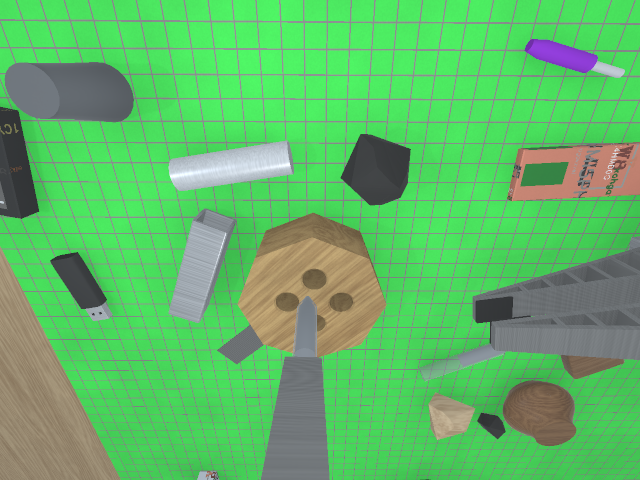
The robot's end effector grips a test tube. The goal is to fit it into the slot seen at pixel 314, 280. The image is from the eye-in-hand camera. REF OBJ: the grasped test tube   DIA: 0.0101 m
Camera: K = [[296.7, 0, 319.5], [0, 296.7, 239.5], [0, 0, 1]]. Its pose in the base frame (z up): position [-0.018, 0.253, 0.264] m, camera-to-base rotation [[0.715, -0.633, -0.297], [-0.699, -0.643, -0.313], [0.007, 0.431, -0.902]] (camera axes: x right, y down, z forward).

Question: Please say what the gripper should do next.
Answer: Shift the test tube 0.0033 m right and 0.0081 m toward the camera. Then guide it straight in.
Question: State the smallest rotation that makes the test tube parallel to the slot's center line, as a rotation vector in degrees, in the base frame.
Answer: [0, 0, 0]
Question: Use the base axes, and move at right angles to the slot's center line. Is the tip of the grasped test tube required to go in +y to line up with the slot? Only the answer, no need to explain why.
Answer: Yes
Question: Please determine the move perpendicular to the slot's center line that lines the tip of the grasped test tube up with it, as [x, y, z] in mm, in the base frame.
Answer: [8.2, 3.1, 0.0]
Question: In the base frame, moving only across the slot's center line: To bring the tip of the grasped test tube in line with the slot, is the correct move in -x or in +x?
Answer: +x
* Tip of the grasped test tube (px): [307, 297]
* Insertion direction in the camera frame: [-0.01, -0.43, 0.90]
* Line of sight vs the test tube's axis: 37°
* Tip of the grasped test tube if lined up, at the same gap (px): [314, 285]
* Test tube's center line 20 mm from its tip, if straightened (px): [306, 323]
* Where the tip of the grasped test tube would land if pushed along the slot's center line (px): [307, 292]
